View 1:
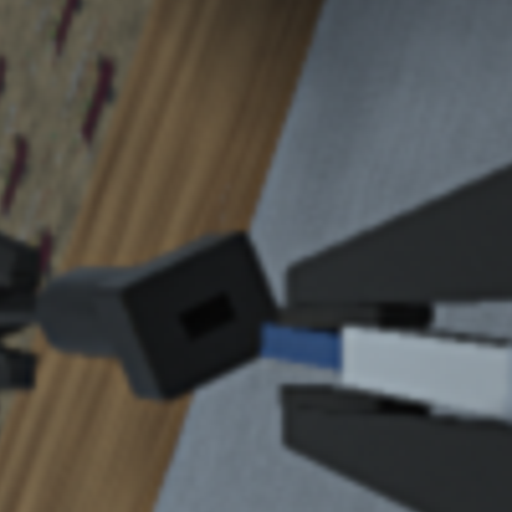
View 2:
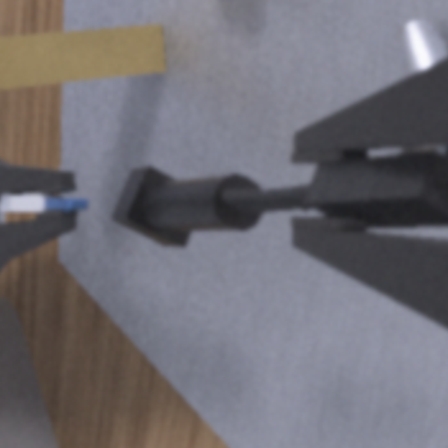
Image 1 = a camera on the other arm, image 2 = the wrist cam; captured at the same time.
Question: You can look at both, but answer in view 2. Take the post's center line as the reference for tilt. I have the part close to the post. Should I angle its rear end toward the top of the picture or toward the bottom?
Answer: Bottom
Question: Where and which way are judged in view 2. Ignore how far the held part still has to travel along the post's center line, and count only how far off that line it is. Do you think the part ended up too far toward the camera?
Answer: No
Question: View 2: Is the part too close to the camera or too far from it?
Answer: Too far
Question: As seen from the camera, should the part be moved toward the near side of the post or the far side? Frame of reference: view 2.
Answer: near
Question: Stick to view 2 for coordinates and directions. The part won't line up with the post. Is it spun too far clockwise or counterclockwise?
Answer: It's spun 25° too far clockwise.
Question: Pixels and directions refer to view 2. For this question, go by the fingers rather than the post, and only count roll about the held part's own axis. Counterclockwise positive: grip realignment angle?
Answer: +25°
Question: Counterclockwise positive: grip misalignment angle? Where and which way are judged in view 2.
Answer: -25°
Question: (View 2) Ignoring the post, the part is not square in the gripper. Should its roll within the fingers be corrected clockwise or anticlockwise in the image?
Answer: Anticlockwise
